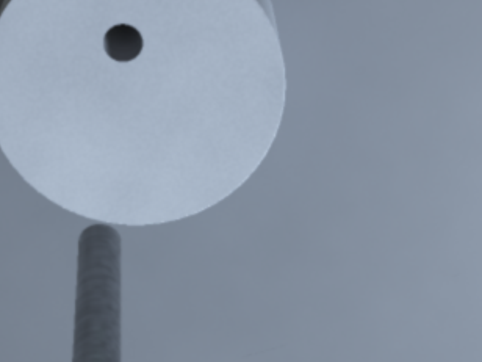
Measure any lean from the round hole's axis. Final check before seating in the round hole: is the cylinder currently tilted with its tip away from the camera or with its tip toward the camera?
It is tilted with its tip 3° toward the camera.
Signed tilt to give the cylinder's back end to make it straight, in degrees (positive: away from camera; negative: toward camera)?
-3°
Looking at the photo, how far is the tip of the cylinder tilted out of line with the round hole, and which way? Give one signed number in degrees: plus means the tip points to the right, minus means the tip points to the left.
-3°
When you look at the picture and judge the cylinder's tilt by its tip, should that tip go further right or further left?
The tip should go further right.
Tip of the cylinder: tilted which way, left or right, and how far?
3° to the left
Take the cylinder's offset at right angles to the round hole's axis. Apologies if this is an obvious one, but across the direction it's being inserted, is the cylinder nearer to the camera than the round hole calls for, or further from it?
further
